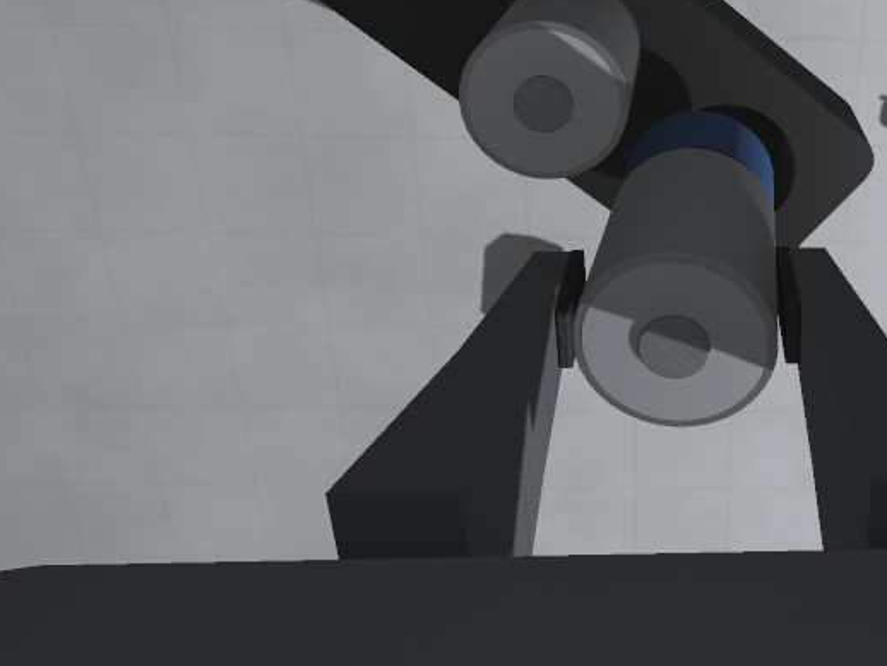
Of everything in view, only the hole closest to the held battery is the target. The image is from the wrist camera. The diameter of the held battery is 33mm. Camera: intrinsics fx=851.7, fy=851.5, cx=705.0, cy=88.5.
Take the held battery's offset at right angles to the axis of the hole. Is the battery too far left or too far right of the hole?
left

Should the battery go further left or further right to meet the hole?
right

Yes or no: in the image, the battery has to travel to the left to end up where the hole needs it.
No

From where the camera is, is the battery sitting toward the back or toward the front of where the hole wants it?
front

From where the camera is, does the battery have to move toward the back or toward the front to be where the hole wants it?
back

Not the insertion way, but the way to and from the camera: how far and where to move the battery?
5.8 mm farther from the camera

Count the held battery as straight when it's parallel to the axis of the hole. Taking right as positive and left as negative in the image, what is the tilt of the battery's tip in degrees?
4.3°

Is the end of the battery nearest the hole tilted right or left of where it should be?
right
